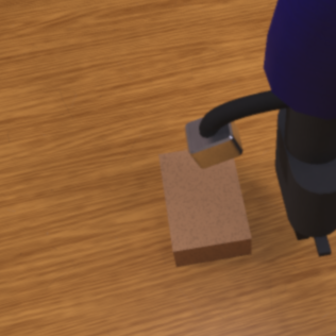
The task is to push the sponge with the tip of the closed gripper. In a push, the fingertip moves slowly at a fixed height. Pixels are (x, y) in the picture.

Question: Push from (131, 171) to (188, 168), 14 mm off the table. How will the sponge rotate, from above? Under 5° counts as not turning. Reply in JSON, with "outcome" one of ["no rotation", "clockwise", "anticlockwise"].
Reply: {"outcome": "clockwise"}
